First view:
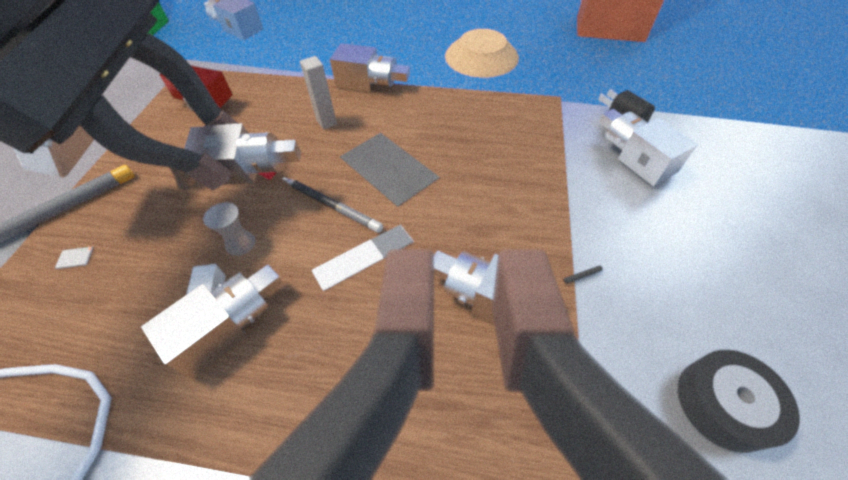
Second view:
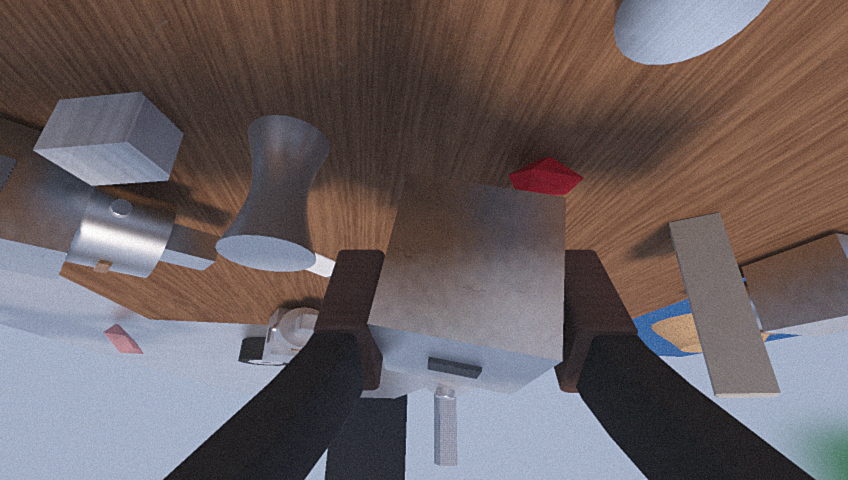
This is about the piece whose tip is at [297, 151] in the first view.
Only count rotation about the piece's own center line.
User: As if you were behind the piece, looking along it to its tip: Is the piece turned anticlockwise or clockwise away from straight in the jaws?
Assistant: clockwise
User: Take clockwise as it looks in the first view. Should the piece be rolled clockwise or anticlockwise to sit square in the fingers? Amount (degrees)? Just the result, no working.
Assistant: 10° clockwise
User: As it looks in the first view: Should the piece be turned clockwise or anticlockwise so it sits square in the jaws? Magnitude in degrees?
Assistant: 10° clockwise
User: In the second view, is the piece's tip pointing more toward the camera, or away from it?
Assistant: away
